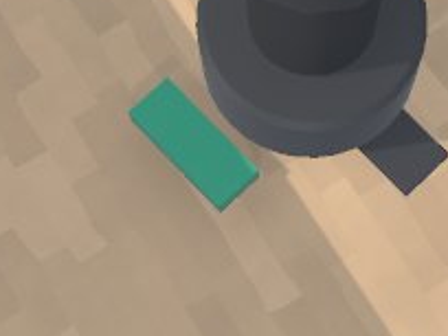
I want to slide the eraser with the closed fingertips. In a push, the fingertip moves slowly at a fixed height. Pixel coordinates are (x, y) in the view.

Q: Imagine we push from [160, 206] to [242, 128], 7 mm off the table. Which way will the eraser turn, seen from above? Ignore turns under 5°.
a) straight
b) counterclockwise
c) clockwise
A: b
